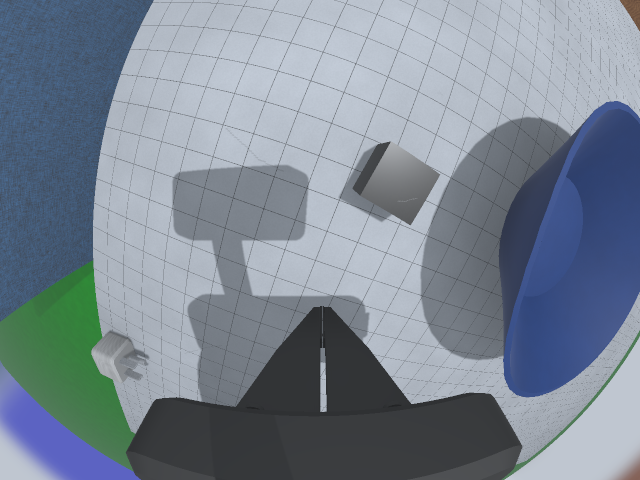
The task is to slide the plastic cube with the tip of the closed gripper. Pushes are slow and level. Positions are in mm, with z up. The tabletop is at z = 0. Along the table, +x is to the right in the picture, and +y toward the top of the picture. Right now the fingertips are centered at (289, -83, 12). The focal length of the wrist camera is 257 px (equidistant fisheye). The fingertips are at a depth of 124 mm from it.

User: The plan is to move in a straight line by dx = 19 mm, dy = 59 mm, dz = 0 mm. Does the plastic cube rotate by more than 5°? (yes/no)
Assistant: yes
